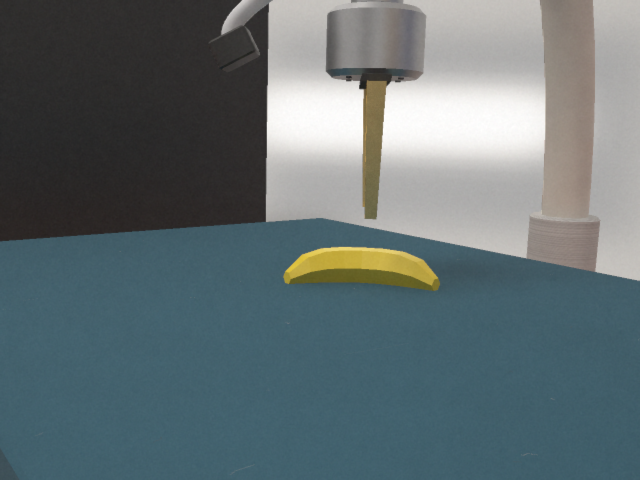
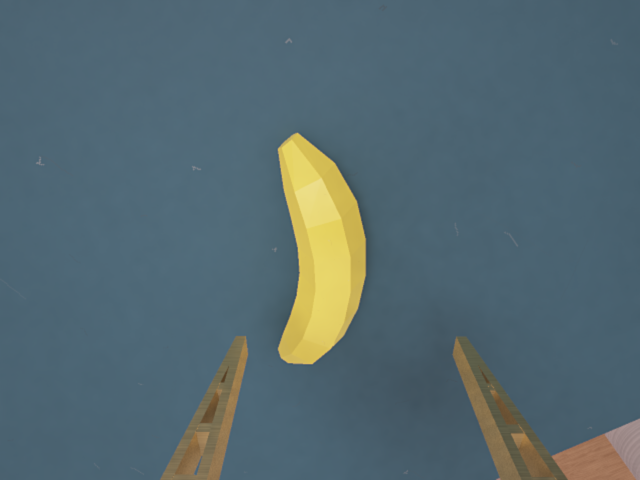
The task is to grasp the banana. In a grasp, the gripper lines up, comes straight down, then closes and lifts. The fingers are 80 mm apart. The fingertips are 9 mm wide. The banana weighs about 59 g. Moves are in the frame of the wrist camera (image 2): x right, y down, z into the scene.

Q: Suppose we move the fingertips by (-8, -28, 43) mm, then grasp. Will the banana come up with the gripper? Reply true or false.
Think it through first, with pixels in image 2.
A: Open fingertips: (247, 266) and (409, 266)
Their height above the table: 7 mm
Way in: clear.
The fingers overlap it by 20 mm from their tips.
Width at the pads: 31 mm
Once gripped, the pads press on it head-on.
Weight: about 59 g
Center of mass: (321, 272), 5 mm horizontally from the middle of where it's gripped
The pads can hold that.
Answer: true

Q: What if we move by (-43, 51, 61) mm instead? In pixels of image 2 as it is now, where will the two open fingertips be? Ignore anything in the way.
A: (188, 410) and (336, 410)

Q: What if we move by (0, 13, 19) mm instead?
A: (255, 363) and (439, 364)

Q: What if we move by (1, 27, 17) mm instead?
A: (257, 396) and (444, 397)

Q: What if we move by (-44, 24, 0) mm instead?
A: (134, 406) and (341, 407)

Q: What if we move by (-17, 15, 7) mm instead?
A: (207, 377) and (405, 377)

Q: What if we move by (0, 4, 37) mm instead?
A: (260, 333) and (428, 333)

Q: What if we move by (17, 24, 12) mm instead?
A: (292, 395) and (485, 395)
